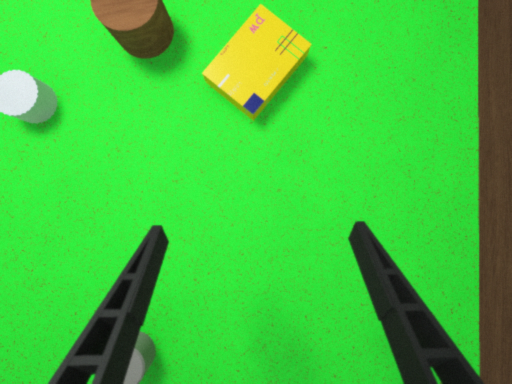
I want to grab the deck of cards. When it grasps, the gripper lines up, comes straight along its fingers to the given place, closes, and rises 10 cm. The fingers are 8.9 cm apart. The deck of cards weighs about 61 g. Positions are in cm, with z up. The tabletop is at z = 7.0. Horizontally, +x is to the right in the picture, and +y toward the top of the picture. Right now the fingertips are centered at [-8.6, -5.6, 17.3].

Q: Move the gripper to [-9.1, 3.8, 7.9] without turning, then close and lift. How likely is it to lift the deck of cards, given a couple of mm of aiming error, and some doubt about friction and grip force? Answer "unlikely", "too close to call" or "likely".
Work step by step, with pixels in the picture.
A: Open fingertips: [201, 114] and [300, 112]
Their height above the table: 0.9 cm
Way in: clear.
The fingers overlap it by 0.8 cm from their tips.
They meet a corner or a slope.
That's too steep for friction to hold.
Answer: unlikely
